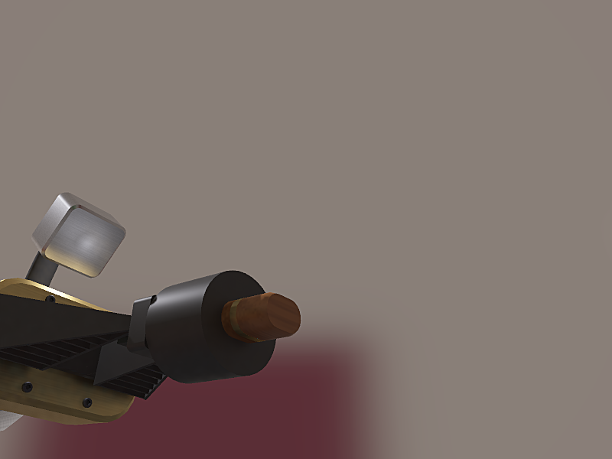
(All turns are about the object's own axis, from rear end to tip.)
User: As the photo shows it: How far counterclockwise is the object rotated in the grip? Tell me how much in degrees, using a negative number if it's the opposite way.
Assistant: 2

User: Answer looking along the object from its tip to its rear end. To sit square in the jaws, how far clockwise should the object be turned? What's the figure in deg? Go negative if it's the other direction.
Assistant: 2
